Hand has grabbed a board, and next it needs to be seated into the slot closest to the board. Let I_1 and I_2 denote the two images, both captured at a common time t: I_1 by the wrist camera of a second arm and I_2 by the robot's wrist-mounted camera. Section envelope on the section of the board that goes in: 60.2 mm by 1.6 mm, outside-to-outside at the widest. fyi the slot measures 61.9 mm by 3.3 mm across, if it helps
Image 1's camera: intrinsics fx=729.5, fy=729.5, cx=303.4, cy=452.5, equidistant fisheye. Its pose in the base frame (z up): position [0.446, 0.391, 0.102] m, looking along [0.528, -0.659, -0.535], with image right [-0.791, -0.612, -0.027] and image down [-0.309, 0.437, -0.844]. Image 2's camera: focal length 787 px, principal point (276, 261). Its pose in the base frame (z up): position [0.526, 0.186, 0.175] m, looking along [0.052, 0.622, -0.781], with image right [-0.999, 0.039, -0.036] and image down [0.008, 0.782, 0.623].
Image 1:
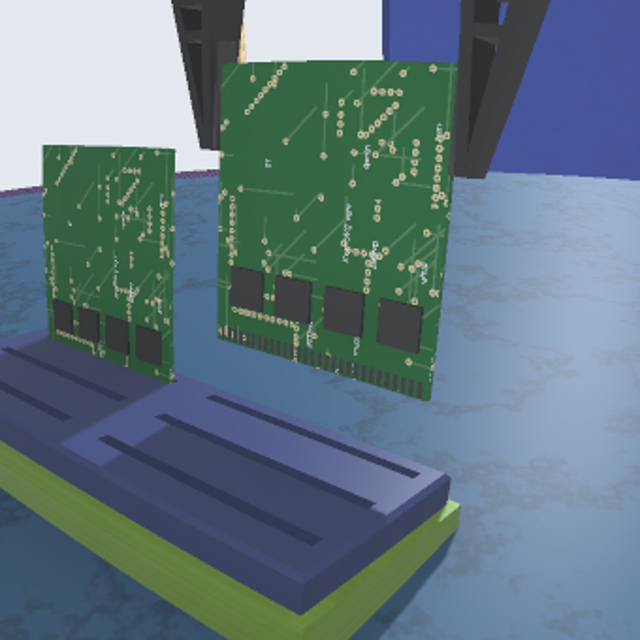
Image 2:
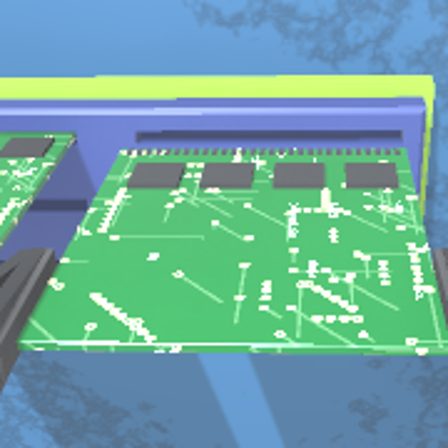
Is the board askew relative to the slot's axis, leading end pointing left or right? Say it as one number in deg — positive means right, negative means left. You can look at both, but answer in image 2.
1
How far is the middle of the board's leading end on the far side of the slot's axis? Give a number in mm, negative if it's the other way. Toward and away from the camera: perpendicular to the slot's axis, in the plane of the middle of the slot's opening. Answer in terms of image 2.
-2.9
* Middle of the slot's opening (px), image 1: (303, 432)
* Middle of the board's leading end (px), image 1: (313, 366)
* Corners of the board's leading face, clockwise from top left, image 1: (219, 339), (224, 338), (426, 399), (422, 401)
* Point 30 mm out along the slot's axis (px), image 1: (311, 307)
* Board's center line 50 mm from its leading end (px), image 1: (325, 144)
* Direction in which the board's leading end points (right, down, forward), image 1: [-0.04, 0.90, 0.44]
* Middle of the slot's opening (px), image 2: (268, 137)
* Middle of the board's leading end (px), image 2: (262, 151)
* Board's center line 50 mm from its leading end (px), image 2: (241, 278)
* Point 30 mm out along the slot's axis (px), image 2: (261, 194)
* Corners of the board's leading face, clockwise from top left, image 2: (126, 148), (401, 147), (400, 155), (127, 155)
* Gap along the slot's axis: 15.5 mm
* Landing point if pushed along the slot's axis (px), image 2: (266, 124)
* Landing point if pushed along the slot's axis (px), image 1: (309, 427)
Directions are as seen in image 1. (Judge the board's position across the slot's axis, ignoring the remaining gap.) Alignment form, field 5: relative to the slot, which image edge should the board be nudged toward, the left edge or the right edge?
Left edge
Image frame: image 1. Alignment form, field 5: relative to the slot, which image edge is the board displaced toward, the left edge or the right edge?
Right edge
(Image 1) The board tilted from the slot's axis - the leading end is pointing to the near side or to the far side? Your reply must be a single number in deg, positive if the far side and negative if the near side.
0
